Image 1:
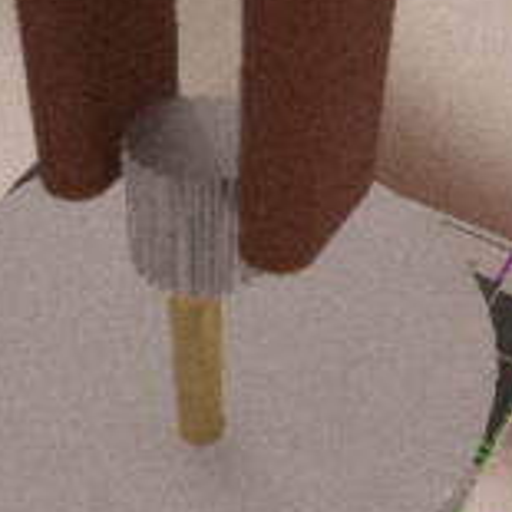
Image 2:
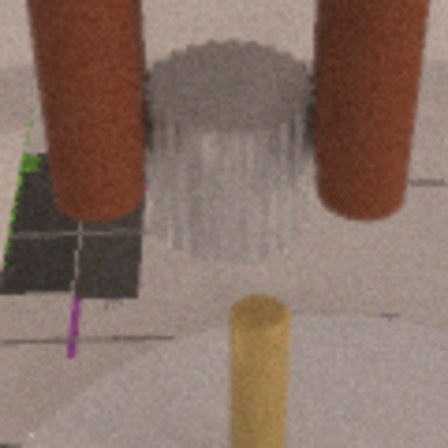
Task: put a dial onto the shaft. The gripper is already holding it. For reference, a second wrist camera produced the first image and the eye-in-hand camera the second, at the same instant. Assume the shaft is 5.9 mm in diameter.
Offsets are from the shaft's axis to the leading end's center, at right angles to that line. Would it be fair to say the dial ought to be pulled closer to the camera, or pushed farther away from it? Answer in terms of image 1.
pushed
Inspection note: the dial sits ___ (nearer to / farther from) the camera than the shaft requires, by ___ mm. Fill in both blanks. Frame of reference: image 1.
Nearer to, 3.6 mm
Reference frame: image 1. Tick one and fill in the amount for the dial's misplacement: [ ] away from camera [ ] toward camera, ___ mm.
Toward camera, 3.6 mm
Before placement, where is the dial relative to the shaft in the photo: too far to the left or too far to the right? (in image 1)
It's too far to the right.
